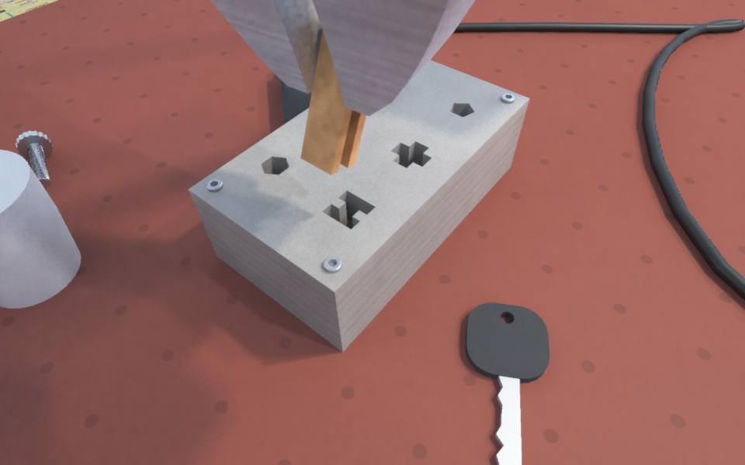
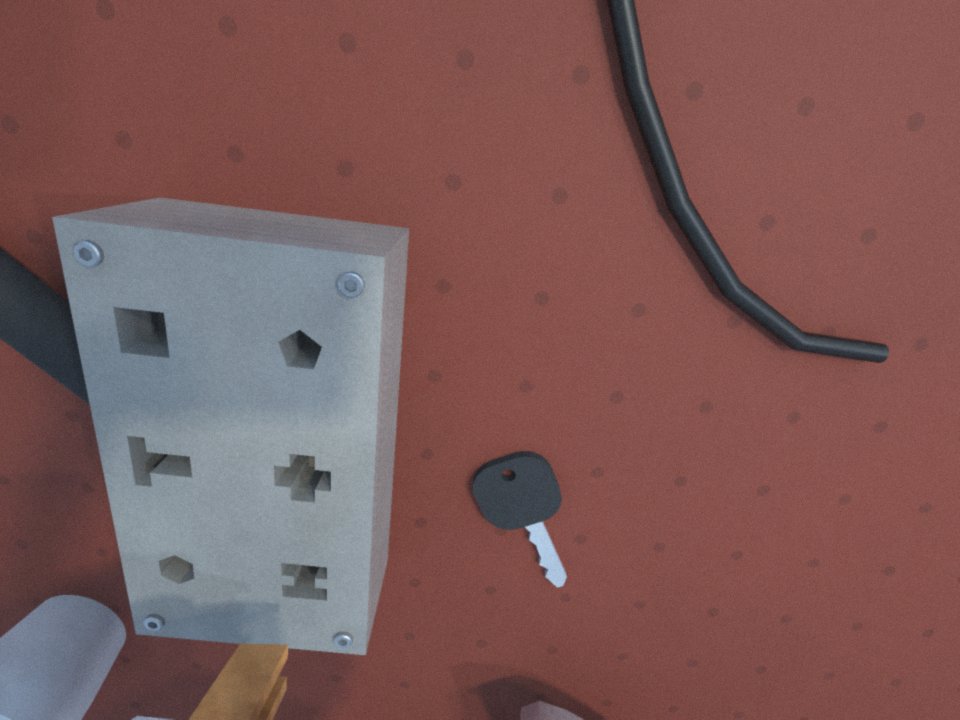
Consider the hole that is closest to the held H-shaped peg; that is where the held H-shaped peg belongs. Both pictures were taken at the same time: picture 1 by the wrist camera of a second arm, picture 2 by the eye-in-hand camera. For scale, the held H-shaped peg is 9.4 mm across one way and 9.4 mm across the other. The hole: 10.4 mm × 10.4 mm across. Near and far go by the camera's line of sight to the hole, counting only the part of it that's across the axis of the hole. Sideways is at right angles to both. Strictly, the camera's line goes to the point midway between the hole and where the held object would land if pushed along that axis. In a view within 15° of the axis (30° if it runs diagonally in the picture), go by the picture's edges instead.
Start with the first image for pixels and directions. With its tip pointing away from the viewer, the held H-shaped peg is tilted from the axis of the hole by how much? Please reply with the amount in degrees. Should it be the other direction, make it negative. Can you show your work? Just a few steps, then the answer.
If it were straight, the held H-shaped peg would be seen about 49° from end-on
It's seen about 64° from end-on
Its tail end leans 64 - 49 = 15° away from the viewer, so its tip points toward the viewer
So: -15

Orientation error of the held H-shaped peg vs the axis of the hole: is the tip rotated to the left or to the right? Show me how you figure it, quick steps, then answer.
Tip at (327,161)
10 mm back along its center line: (335,123)
If it were straight, that would be at (324,128)
The difference has a component of 12.0 px to the right
At about 4.36 px/mm, that's 12.0 / 4.36 = 2.8 mm
Its tail end leans asin(2.8 / 10) = 16° that way, so its tip points to the left
So: left

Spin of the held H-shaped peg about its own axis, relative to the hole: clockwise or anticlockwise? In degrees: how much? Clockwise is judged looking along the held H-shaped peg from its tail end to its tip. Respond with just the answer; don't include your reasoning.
anticlockwise, 3°

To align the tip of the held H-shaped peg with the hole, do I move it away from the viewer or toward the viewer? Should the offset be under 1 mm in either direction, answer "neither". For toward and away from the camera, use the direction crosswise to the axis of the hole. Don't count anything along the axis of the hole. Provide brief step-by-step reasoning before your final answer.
The first image: tip at (327,161), hole at (349,209)
The second image: tip at (263,666), hole at (304,582)
Let g be the gap along the axis, d the offset away from the first image's camera, and s the offset to the right in the first image
s ≈ -4.3 mm
In the first image it looks 11.9 mm out along the axis: 0.68 g + 0.73 d + 0.02 s = 11.9
In the second image it looks 16.7 mm out along the axis: 0.76 g - 0.31 d - 0.58 s = 16.7
Solving: g = 18.4 mm, d = -0.7 mm
So: neither

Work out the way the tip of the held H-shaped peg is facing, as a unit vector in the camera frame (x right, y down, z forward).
[-0.24, 0.80, 0.54]

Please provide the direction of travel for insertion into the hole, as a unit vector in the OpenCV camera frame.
[0.01, 0.65, 0.76]

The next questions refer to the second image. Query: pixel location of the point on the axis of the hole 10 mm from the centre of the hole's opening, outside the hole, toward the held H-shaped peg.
(289,618)

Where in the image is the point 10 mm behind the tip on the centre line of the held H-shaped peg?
(243,701)

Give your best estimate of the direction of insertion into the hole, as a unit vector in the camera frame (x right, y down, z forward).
[0.01, -0.39, 0.92]

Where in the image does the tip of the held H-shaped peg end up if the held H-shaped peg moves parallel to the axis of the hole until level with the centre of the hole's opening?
(294,592)

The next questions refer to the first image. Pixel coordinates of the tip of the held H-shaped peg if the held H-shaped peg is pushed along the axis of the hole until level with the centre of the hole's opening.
(333,213)

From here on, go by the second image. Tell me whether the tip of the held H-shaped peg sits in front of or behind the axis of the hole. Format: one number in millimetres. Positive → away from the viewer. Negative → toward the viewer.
4.2
